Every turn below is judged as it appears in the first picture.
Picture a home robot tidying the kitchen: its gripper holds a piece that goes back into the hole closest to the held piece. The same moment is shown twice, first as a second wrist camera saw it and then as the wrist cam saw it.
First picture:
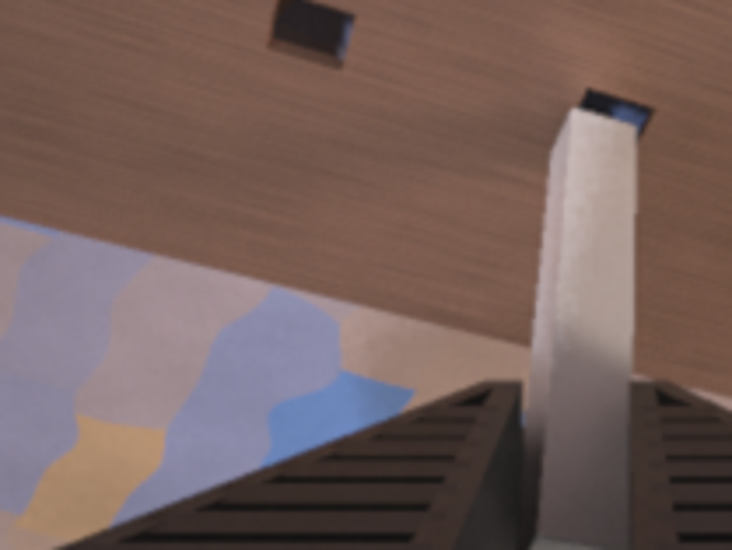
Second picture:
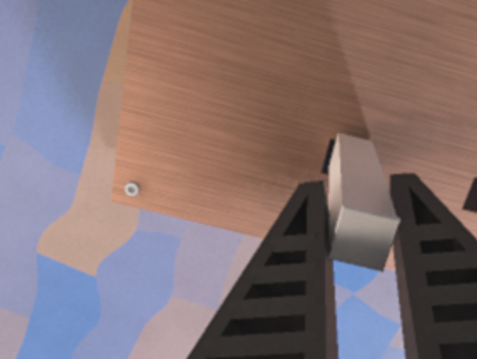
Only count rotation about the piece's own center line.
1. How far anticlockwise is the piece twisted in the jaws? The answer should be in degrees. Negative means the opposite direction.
-20
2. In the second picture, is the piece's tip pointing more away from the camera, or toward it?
away
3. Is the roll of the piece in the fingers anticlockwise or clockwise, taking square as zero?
clockwise
